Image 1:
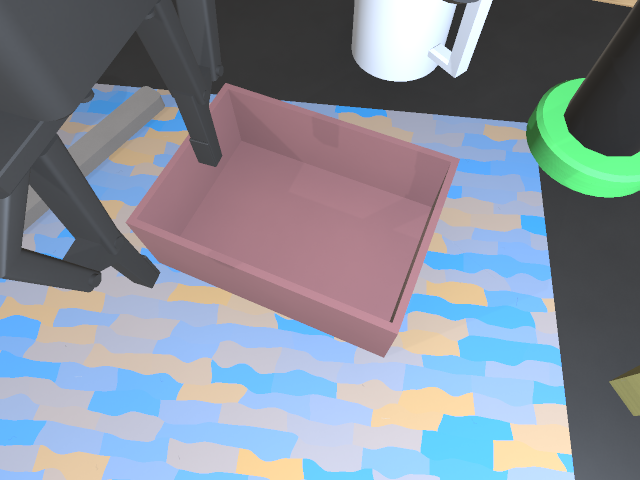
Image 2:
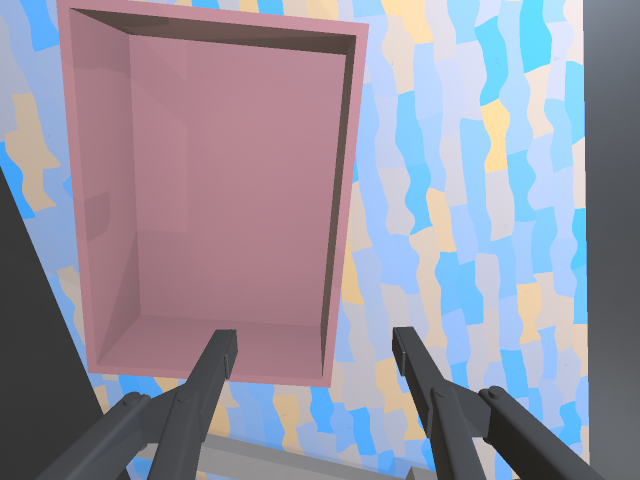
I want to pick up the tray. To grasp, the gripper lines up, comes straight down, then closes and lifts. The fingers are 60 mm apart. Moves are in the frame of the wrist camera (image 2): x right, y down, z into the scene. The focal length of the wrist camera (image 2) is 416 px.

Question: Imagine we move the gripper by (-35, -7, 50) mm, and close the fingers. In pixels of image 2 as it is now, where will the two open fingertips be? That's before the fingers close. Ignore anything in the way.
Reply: (188, 302) and (306, 300)

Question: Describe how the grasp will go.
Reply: A finger hits the tray on the way in.

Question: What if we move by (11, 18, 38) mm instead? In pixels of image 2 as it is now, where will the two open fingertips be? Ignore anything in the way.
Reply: (275, 360) and (400, 358)

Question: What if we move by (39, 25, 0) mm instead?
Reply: (338, 405) and (492, 403)

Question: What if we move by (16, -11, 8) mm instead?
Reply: (281, 307) and (429, 305)

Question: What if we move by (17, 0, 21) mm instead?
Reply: (285, 328) and (422, 327)
